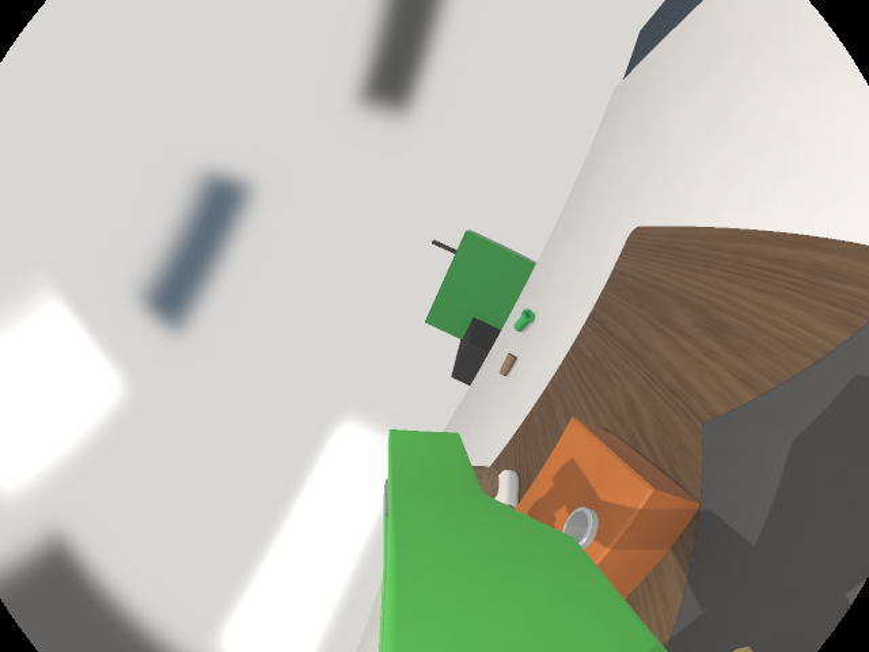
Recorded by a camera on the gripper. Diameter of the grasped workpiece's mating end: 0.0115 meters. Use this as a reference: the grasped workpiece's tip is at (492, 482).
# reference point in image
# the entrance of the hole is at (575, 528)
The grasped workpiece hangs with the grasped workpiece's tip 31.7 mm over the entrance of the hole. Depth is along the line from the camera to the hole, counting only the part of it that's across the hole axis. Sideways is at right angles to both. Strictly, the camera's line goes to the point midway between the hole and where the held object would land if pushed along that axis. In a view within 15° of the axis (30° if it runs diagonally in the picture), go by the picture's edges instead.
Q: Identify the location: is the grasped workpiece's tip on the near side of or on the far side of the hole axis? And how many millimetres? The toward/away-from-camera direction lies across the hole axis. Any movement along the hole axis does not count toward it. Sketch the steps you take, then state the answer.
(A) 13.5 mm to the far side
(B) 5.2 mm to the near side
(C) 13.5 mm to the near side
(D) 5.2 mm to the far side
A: Tip at (492, 482), hole at (575, 528)
Gap along the axis ≈ 31.7 mm
Pushed straight in, it lands at (573, 509)
Its miss has a component of 9.0 px to the far side
Scale that way ≈ 1.72 px/mm
Offset = 9.0 / 1.72 = 5.2 mm
Final answer: D
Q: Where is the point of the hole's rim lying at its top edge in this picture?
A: (582, 511)
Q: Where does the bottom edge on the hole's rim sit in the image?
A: (569, 544)
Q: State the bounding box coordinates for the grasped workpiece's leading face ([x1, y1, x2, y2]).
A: [487, 466, 499, 498]
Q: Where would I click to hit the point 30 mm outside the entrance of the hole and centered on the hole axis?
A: (496, 504)
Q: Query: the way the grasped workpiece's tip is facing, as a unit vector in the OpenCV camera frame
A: [0.99, 0.10, 0.14]
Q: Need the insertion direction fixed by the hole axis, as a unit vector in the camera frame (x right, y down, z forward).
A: [0.90, 0.43, -0.03]
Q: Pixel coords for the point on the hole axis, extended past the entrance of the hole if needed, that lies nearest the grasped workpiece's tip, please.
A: (491, 502)
